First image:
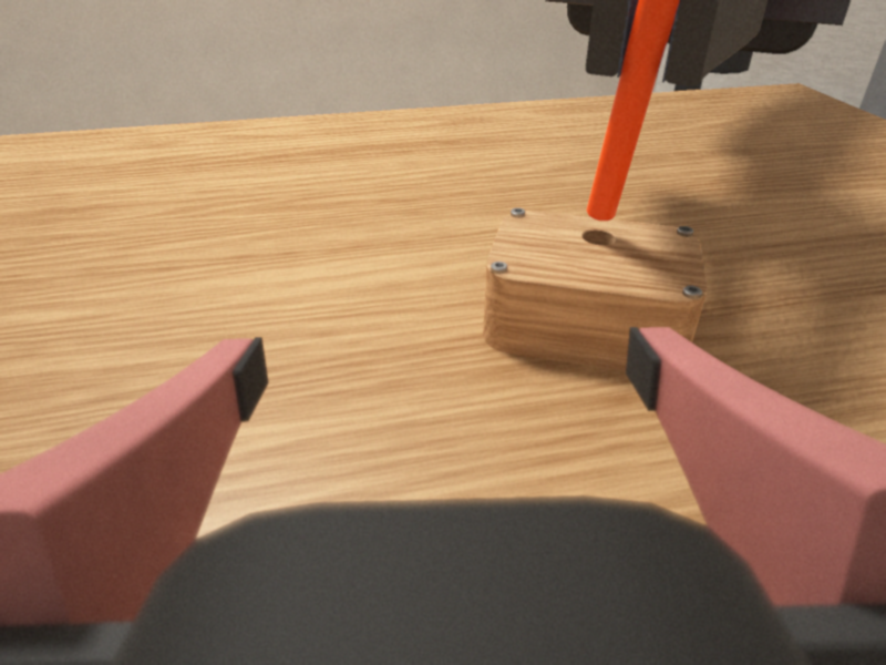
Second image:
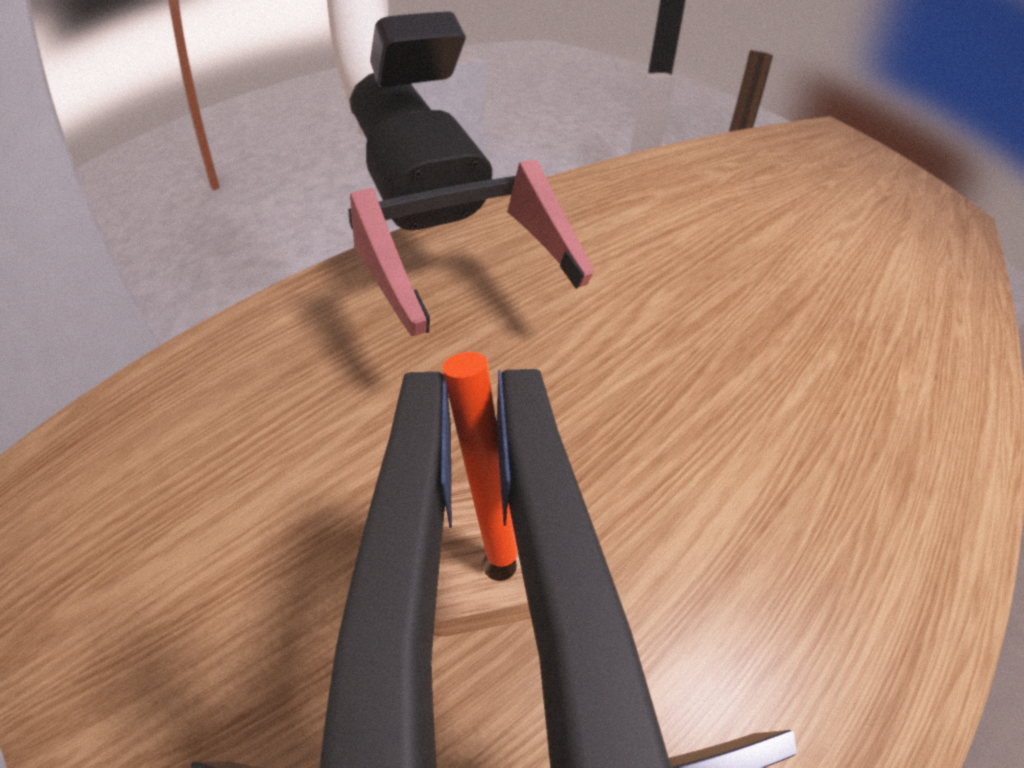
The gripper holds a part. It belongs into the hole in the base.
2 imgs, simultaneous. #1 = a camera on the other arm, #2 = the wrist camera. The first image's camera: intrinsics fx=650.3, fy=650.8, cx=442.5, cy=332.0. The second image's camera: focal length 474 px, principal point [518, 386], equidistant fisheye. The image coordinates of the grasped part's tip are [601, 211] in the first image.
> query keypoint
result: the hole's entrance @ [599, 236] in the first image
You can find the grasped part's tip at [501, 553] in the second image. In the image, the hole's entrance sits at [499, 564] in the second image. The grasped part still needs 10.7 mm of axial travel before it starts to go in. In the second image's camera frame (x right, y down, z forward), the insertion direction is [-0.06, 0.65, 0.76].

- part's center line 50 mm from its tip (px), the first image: [635, 88]
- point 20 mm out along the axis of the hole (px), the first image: [607, 187]
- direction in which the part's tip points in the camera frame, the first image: [-0.02, 0.62, 0.78]
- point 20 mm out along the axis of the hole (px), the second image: [500, 546]
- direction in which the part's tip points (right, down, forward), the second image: [0.09, 0.80, 0.59]
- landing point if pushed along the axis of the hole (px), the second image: [501, 563]
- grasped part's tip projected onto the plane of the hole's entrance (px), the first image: [596, 237]
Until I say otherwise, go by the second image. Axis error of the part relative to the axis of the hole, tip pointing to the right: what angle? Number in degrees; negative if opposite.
+8.7
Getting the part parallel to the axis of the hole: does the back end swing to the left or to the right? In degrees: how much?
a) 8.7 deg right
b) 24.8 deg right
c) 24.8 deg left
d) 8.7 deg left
a
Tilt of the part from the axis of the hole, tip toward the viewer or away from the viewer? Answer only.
toward
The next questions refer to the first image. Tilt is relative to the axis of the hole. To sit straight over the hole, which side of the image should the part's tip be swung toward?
Right
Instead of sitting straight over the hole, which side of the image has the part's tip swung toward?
Left
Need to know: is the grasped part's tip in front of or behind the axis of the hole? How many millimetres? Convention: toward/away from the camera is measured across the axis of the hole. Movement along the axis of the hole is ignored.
in front, 0.5 mm
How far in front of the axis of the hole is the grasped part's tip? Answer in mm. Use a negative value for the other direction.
+0.5
